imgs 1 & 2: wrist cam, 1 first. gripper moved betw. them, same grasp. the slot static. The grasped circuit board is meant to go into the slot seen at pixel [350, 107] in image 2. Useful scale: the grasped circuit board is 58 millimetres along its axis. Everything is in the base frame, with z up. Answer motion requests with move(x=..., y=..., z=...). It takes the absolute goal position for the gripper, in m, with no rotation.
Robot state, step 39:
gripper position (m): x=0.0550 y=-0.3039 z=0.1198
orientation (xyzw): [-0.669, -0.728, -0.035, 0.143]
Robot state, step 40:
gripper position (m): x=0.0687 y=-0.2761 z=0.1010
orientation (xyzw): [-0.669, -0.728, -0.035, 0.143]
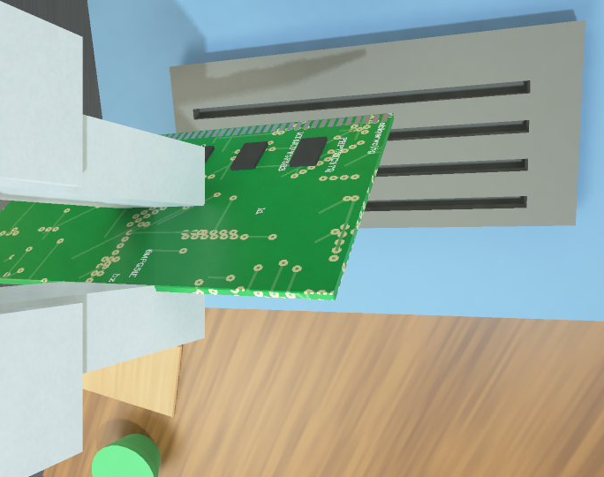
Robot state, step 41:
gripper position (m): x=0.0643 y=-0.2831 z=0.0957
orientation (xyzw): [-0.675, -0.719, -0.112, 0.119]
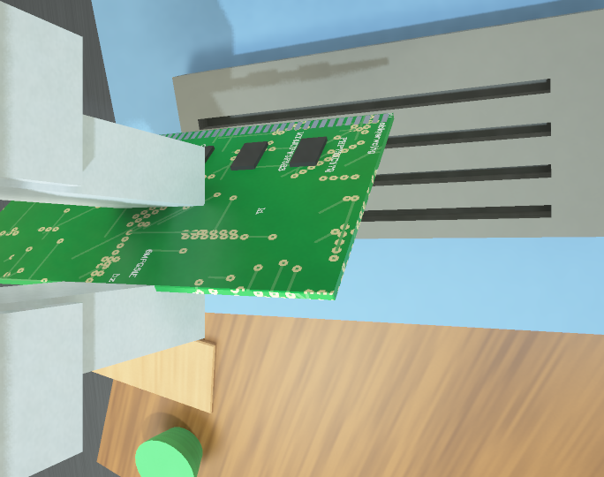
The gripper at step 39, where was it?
x=0.0550 y=-0.3039 z=0.1198
